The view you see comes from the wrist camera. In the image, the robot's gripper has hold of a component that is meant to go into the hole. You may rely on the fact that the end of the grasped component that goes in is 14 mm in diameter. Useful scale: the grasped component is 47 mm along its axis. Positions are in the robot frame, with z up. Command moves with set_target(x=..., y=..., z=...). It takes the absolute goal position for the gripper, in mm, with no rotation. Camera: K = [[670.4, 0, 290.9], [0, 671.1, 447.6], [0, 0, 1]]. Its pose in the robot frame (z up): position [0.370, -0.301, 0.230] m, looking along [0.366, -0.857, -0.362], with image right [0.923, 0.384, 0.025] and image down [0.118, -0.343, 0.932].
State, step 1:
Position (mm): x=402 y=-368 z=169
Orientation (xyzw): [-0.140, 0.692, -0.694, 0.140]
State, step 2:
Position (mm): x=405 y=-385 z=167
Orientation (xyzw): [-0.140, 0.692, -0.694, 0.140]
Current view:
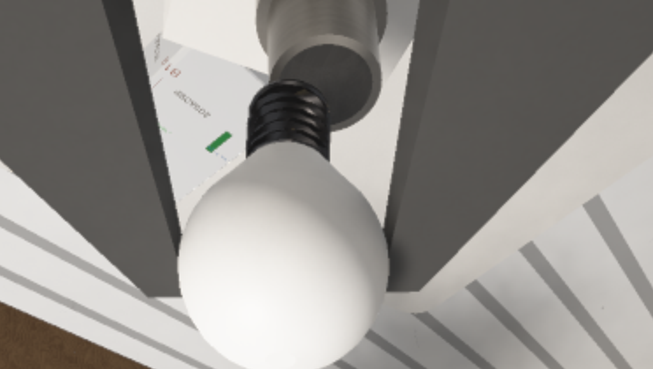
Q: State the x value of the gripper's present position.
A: 405 mm
